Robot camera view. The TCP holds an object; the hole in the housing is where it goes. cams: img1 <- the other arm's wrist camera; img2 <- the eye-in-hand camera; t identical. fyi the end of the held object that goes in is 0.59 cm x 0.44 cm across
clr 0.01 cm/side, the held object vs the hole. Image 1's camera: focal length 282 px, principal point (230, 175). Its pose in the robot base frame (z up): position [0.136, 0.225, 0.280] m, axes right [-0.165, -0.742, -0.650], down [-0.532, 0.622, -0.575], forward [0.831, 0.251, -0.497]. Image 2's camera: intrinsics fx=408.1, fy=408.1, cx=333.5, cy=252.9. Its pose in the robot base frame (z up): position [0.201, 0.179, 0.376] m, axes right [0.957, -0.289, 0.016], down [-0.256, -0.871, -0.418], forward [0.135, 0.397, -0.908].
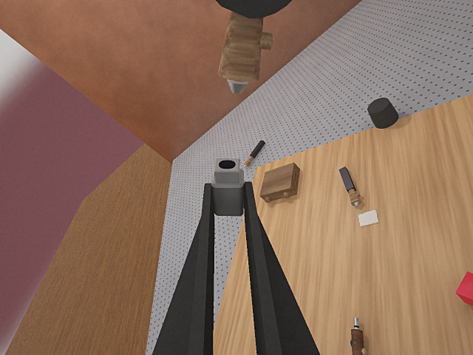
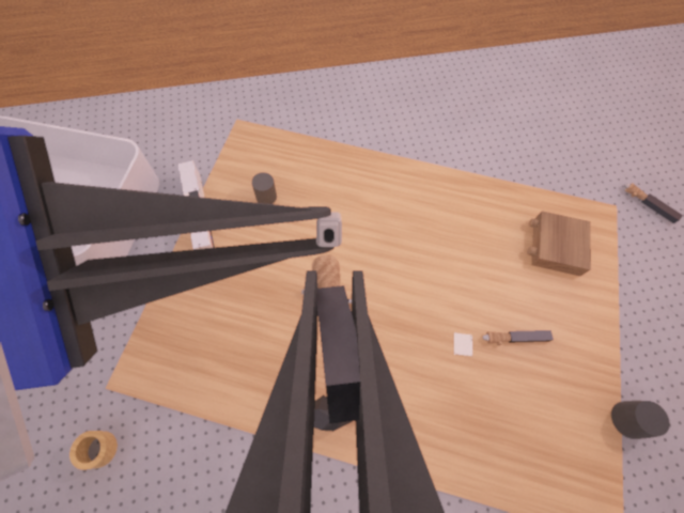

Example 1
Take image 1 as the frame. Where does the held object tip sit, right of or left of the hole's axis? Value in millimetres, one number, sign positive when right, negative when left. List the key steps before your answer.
Leading end at (236, 91), hole at (227, 164)
Gap along the axis ≈ 28.6 mm
Pushed straight in, it lands at (237, 166)
Its miss has a component of 10.6 px right
Scale that way ≈ 2.81 px/mm
Offset = 10.6 / 2.81 = 3.8 mm
=> 3.8
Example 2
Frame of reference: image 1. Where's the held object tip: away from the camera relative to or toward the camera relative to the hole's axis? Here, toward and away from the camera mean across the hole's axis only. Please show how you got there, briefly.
Leading end at (236, 91), hole at (227, 164)
Gap along the axis ≈ 28.6 mm
Pushed straight in, it lands at (237, 166)
Its miss has a component of 2.2 px toward the camera
Scale that way ≈ 1.9 px/mm
Offset = 2.2 / 1.9 = 1.2 mm
=> toward
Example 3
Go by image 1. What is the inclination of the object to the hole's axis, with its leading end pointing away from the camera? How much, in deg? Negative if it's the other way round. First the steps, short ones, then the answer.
Leading end at (236, 91)
10 mm back along its center line: (241, 55)
If it were straight, that would be at (235, 56)
The difference has a component of 1.2 px away from the camera
At about 1.53 px/mm, that's 1.2 / 1.53 = 0.8 mm
Its rear end leans asin(0.8 / 10) = 5° that way, so its leading end points toward the camera
=> -5
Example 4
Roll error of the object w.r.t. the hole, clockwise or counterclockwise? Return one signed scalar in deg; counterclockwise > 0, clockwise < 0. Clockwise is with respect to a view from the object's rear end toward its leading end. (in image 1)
5
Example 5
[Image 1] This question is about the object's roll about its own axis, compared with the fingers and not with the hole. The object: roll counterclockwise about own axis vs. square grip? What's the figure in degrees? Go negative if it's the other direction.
4
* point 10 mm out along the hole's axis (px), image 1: (225, 142)
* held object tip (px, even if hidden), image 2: (324, 265)
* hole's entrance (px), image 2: (328, 235)
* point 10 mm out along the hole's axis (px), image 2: (328, 241)
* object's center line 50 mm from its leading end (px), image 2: (341, 359)
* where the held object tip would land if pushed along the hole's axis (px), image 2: (326, 245)
